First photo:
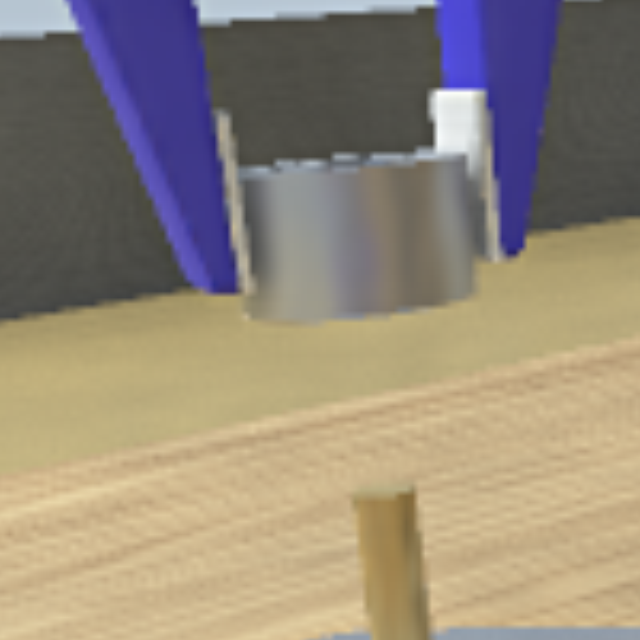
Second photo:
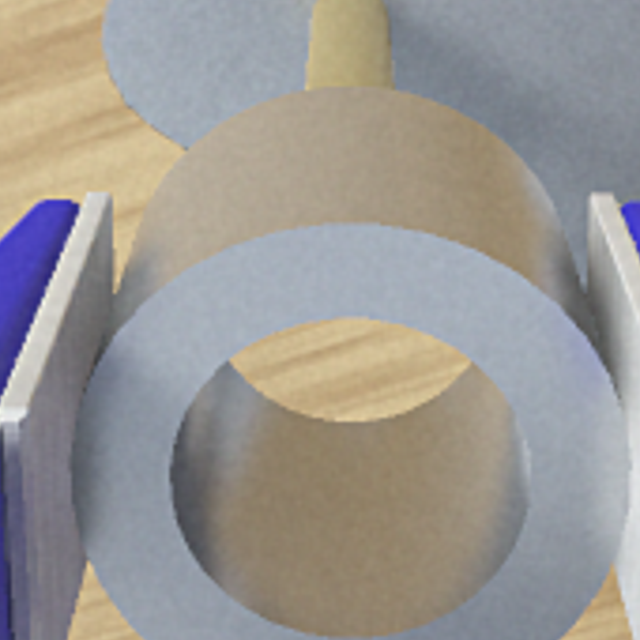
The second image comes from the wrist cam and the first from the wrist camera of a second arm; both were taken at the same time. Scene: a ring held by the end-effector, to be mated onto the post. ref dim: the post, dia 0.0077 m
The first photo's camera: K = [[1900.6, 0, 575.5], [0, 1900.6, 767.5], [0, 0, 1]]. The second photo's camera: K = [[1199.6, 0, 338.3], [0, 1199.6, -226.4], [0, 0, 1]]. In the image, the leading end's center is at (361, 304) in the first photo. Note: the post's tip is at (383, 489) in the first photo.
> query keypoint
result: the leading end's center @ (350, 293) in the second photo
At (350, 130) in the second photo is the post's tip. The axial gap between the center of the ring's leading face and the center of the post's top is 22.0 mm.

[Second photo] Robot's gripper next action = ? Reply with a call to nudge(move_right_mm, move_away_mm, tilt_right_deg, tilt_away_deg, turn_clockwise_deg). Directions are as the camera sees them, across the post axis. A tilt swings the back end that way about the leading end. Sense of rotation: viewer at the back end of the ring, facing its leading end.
nudge(0.0, 0.0, 0, 0, 0)
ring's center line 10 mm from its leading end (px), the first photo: (350, 215)
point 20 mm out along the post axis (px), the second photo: (350, 275)
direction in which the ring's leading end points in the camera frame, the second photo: [0.01, -0.17, 0.99]
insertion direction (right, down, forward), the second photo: [0.01, -0.17, 0.99]
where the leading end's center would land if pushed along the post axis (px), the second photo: (350, 130)
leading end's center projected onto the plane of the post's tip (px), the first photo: (383, 489)
